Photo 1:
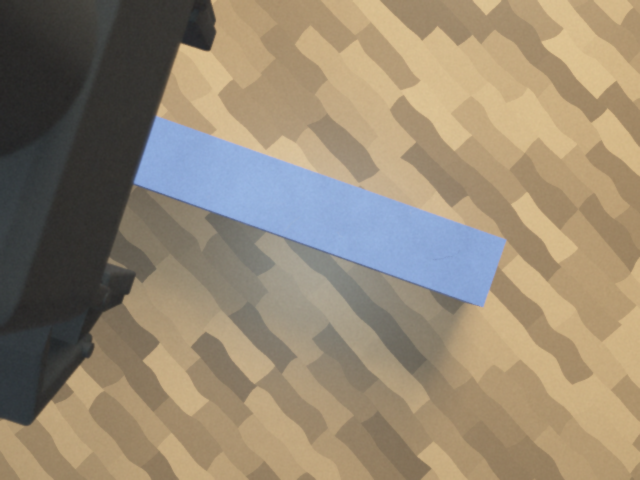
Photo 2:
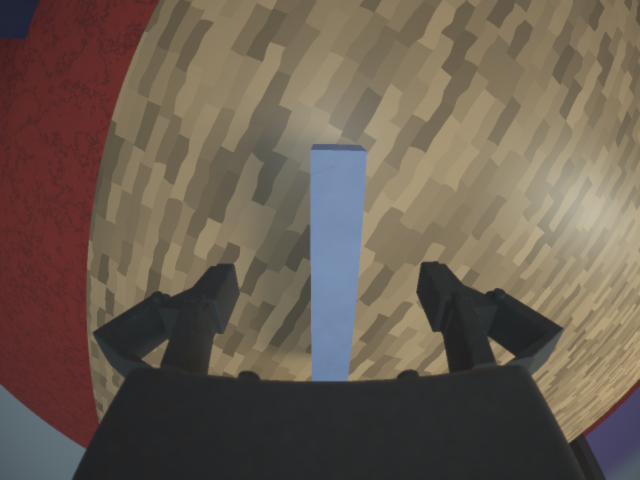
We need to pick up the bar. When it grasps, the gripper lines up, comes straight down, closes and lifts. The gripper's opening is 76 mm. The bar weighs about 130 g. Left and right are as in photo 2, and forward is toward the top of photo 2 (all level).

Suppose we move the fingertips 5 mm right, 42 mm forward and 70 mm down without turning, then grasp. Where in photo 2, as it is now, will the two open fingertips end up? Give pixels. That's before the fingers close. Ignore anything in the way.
(271, 152) and (401, 151)

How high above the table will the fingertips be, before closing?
11 mm

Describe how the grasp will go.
It's held firmly, and lifts cleanly.
